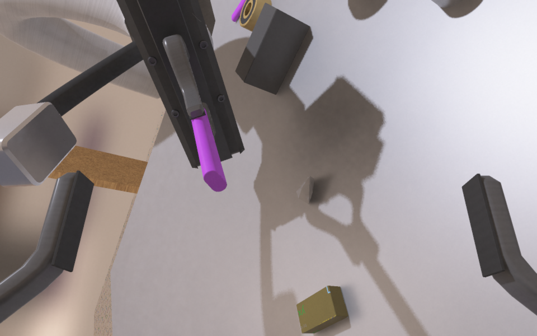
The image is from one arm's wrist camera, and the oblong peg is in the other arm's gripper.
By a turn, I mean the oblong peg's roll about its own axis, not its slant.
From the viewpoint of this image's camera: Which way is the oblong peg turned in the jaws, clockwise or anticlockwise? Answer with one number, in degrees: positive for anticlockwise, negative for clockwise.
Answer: +16
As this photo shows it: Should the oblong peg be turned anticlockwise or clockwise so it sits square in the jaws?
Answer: Clockwise
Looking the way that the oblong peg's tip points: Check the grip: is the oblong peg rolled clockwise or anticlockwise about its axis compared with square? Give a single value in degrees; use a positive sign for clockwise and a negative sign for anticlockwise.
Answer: +16
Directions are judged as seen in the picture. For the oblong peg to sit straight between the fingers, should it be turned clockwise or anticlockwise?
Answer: Clockwise
